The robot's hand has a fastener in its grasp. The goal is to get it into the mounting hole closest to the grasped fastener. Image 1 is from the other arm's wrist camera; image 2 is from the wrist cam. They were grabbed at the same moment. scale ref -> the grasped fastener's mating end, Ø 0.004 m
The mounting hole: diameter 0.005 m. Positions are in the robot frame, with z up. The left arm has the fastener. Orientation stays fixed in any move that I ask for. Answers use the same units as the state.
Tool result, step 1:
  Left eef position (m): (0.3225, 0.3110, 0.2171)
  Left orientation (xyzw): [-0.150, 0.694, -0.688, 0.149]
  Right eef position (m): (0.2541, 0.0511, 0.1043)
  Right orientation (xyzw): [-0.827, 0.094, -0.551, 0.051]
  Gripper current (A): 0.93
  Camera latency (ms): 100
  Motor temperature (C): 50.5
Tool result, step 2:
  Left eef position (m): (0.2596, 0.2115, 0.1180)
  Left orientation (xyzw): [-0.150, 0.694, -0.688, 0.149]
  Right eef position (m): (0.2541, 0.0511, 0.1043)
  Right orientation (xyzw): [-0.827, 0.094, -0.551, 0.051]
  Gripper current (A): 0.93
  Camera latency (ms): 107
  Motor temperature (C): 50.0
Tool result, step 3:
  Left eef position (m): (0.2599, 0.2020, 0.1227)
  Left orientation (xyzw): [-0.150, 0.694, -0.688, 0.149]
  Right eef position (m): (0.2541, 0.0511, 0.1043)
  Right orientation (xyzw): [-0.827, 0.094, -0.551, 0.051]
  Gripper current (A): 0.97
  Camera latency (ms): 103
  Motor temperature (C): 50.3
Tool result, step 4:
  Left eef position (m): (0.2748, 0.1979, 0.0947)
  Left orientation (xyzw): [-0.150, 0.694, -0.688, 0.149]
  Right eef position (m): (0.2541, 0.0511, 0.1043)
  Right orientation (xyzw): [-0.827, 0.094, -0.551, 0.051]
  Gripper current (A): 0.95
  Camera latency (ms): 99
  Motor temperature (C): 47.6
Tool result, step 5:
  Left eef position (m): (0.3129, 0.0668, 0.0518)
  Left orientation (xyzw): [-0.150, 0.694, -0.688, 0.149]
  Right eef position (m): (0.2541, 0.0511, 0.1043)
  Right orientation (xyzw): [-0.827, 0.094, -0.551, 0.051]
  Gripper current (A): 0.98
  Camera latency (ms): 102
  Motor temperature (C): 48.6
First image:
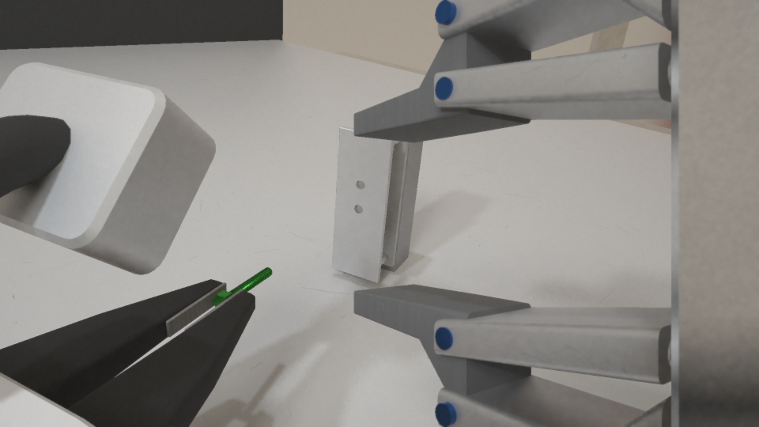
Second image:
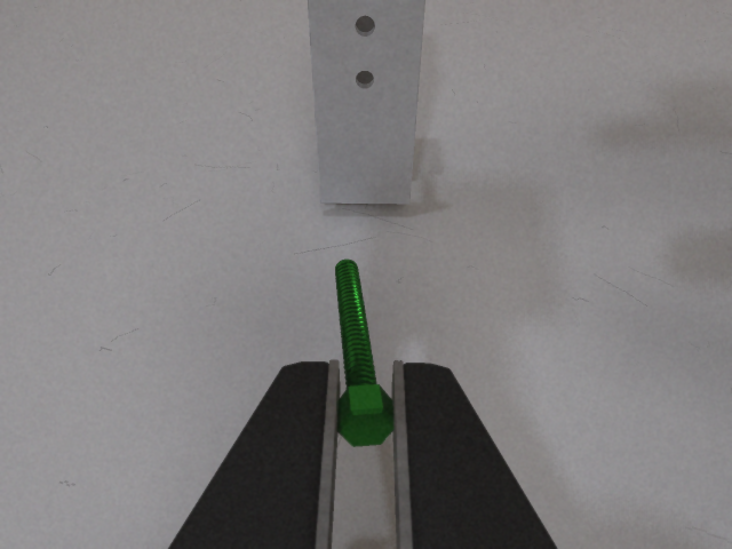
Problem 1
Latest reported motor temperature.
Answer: 48.6 C
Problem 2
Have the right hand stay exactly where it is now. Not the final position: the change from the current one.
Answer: (0.0000, 0.0000, 0.0000)
